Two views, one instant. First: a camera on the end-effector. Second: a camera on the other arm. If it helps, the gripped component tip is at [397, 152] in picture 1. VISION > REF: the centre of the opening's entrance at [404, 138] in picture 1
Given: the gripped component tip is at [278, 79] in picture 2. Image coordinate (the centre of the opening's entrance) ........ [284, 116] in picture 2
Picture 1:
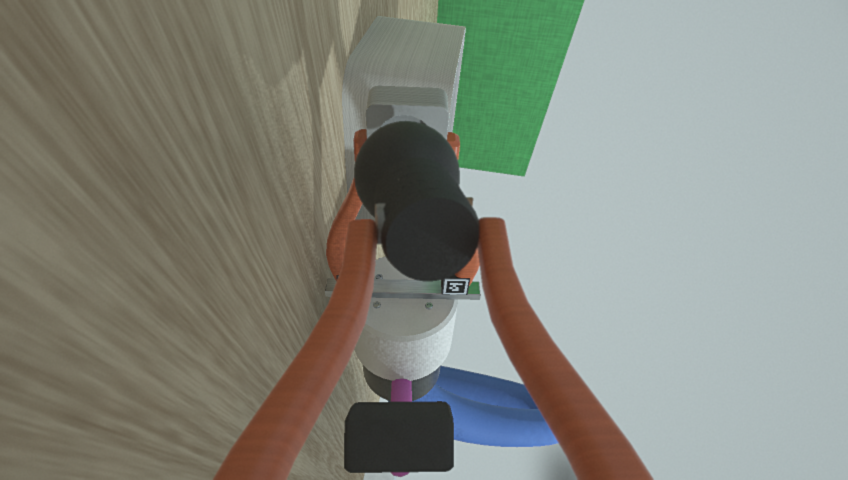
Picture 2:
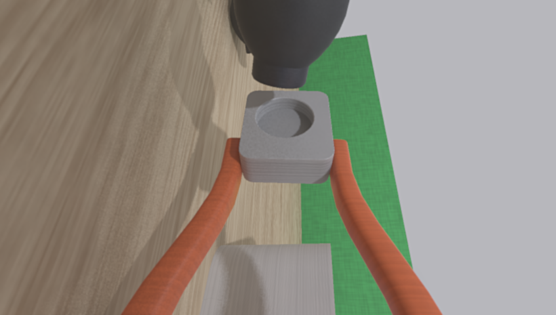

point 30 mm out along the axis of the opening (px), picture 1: [403, 181]
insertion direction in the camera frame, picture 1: [-0.01, -0.73, 0.69]
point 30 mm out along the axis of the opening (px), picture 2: [285, 51]
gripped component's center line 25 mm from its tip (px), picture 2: [289, 8]
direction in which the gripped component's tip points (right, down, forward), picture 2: [-0.15, 0.85, 0.51]
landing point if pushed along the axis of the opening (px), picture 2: [278, 110]
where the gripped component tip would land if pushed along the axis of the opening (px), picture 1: [399, 131]
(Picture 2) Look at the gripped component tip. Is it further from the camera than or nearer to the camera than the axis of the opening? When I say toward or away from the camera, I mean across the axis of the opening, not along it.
further
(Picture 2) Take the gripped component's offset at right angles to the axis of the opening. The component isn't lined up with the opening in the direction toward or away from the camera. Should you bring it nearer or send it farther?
Nearer
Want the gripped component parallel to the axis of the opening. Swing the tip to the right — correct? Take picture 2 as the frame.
yes
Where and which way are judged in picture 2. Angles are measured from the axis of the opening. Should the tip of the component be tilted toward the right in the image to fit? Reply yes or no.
yes
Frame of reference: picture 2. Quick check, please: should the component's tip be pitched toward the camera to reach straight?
No
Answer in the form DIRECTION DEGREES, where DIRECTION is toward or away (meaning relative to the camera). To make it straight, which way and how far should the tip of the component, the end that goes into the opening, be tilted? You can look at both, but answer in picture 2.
away 19
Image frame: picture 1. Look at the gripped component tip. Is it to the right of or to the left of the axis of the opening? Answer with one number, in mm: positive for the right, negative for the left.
-3
